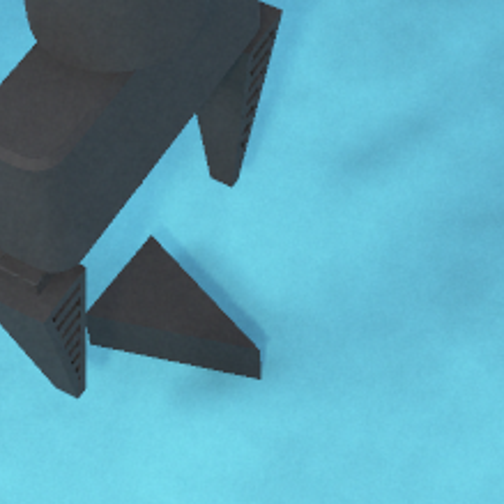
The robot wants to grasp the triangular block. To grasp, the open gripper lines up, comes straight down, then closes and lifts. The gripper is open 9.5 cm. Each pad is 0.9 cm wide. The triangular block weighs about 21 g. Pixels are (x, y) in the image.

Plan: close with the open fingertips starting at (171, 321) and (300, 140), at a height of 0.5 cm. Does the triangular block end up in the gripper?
No.
